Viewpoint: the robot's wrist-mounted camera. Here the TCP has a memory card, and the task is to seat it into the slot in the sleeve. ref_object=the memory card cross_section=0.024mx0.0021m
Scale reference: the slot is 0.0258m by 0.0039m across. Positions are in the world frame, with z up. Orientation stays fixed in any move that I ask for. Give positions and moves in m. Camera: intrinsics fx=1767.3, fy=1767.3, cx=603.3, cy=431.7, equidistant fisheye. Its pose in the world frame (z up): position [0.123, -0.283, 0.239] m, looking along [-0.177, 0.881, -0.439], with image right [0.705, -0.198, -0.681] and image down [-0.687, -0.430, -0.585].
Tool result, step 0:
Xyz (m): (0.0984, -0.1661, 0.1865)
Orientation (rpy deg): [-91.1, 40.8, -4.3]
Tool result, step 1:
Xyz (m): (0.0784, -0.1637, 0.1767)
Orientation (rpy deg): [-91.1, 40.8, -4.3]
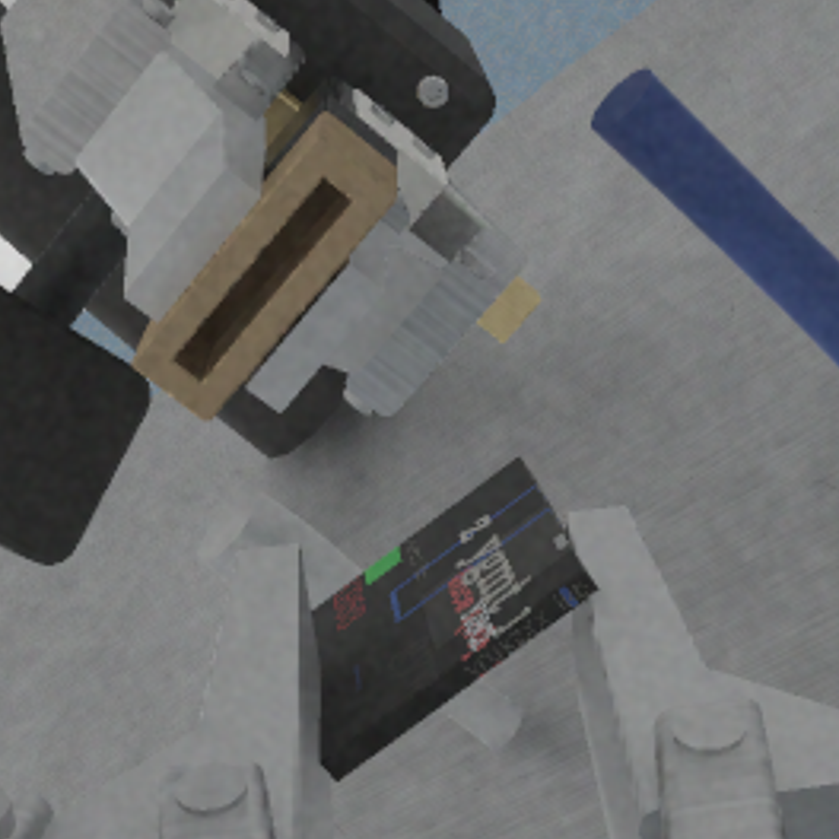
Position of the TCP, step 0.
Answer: (0.0984, -0.1661, 0.1865)

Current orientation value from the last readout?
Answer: [-91.1, 40.8, -4.3]

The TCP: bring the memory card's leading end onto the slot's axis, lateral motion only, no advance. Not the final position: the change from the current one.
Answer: (-0.0007, 0.0028, 0.0214)
